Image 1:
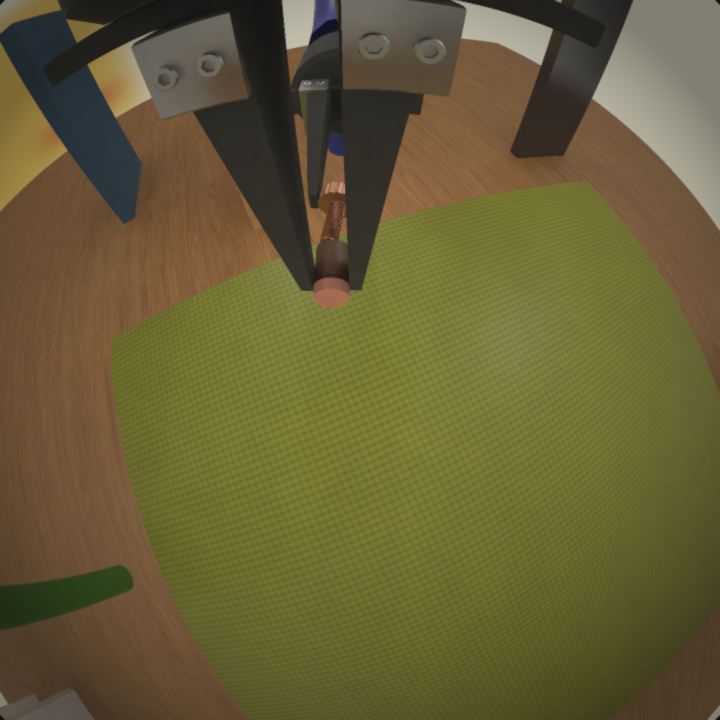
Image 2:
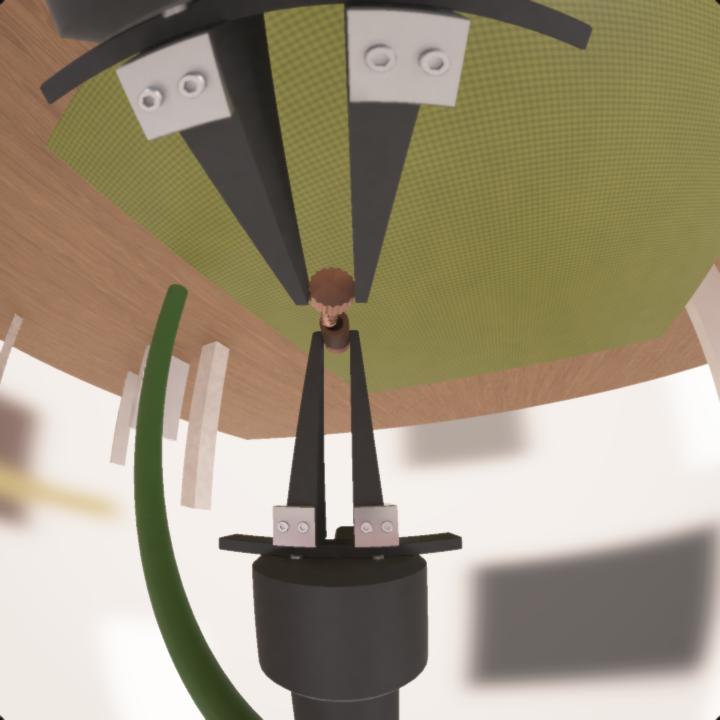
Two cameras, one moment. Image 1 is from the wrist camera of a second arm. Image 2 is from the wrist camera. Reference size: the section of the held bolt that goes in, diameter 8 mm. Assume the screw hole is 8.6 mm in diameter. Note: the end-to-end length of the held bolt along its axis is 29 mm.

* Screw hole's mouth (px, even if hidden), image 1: [333, 249]
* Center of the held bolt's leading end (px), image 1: [328, 243]
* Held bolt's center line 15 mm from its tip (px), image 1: [334, 217]
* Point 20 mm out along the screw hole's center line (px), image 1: [335, 214]
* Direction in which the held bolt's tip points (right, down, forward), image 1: [-0.14, 0.96, -0.24]
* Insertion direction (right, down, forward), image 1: [0.00, 0.97, -0.26]
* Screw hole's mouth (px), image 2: [334, 322]
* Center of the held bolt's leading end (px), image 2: [328, 319]
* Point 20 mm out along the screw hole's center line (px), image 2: [330, 300]
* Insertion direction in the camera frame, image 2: [0.01, 0.36, 0.93]
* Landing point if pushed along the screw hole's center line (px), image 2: [329, 322]
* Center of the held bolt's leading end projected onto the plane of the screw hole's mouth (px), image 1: [328, 249]
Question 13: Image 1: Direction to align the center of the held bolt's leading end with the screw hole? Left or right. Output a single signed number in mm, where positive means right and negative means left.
2.2
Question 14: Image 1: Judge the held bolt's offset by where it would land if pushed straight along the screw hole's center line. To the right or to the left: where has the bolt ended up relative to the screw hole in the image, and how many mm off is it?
To the left, 2.2 mm
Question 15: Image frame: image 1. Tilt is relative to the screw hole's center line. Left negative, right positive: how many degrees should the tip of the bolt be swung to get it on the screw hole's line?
8°
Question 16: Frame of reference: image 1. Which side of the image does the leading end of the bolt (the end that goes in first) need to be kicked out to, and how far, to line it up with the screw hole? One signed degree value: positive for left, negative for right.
-8°
